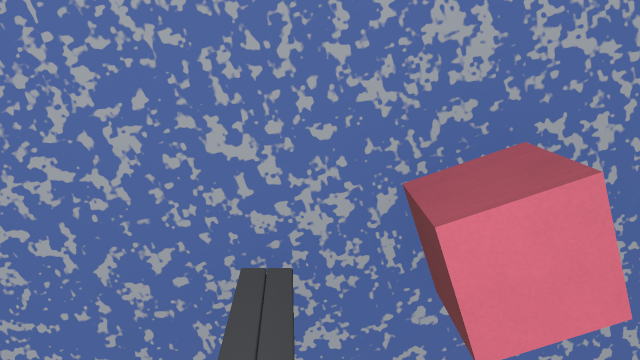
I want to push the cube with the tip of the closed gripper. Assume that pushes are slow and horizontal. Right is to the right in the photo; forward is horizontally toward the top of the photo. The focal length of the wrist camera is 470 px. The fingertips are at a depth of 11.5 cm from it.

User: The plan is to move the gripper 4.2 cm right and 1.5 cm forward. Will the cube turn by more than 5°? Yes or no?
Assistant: No

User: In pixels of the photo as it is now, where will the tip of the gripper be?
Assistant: (443, 239)

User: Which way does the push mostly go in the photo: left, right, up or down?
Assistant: right

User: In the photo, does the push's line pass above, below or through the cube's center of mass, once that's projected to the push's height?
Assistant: Through it
